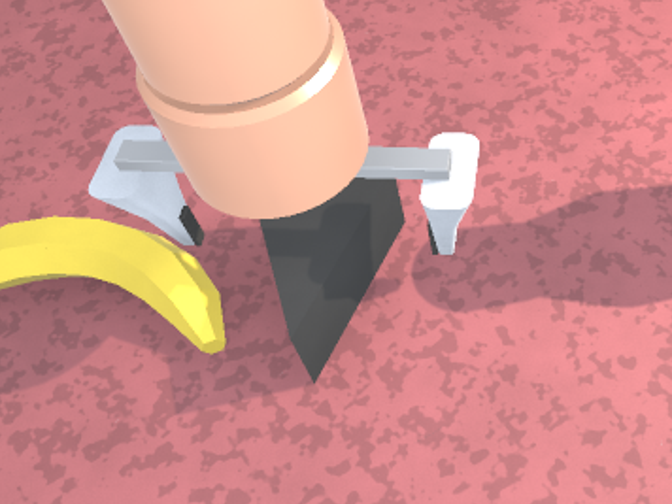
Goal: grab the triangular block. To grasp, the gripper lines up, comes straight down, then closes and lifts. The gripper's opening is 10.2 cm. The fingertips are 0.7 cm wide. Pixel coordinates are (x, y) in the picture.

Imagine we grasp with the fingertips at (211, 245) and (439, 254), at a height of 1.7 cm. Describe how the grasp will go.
It's held firmly, and lifts cleanly.
